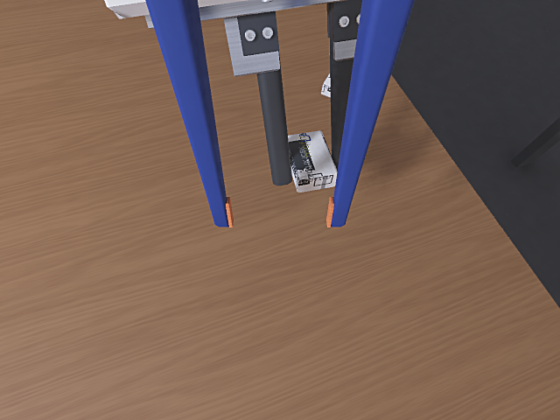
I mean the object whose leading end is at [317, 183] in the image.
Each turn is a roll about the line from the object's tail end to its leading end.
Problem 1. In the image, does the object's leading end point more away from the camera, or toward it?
toward
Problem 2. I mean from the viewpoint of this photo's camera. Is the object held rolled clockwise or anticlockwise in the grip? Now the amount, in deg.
clockwise, 4.3°
